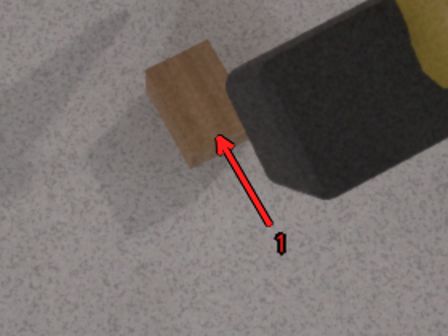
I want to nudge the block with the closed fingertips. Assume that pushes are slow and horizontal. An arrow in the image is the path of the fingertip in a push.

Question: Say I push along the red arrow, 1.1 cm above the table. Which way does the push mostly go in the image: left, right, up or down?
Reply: up

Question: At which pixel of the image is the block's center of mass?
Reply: (198, 105)

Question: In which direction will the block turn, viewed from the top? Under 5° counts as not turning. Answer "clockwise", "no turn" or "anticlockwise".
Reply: no turn
